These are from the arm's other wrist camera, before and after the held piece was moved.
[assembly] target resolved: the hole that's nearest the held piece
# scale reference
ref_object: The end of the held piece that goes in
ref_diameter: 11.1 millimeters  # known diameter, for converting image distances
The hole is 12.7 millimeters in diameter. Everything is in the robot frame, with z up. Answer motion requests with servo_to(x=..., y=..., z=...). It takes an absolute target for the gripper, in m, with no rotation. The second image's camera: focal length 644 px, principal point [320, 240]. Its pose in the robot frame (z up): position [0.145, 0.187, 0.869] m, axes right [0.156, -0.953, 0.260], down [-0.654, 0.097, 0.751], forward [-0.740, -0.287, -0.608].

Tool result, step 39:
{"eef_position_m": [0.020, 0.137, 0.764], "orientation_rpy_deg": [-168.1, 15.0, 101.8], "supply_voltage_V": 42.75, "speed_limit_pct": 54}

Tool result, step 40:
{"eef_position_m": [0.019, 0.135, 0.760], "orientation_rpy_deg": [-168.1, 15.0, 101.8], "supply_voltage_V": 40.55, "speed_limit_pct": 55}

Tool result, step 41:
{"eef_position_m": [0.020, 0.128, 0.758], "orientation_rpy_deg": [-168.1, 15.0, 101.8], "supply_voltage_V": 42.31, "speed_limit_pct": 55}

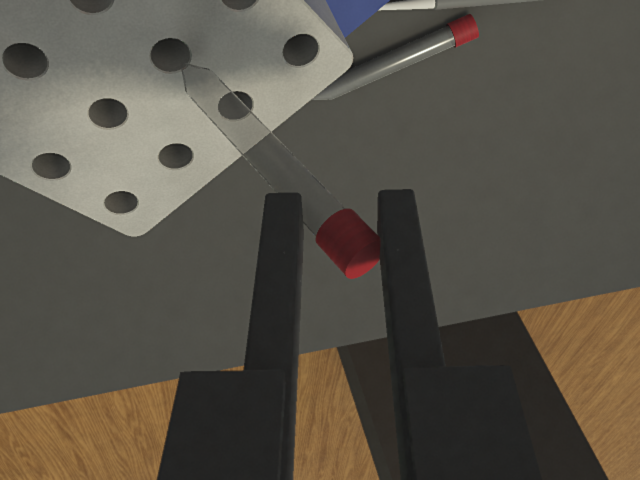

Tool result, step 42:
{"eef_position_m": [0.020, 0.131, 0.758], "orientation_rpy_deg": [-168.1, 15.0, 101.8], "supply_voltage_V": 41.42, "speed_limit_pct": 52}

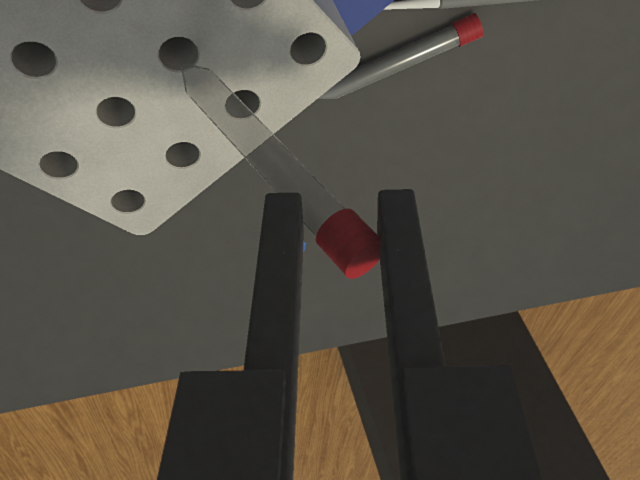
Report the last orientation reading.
[-168.1, 15.0, 101.8]
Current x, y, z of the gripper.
[0.020, 0.131, 0.758]
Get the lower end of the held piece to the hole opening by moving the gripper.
servo_to(x=0.023, y=0.133, z=0.756)
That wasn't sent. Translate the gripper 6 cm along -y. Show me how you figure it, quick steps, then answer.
Now at [0.020, 0.131, 0.758]
Move by [0.000, -0.060, 0.000]
x: 0.020 + 0.000 = 0.020
y: 0.131 - 0.060 = 0.071
z: 0.758 + 0.000 = 0.758
=> servo_to(x=0.020, y=0.071, z=0.758)
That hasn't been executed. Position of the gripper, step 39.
[0.020, 0.137, 0.764]
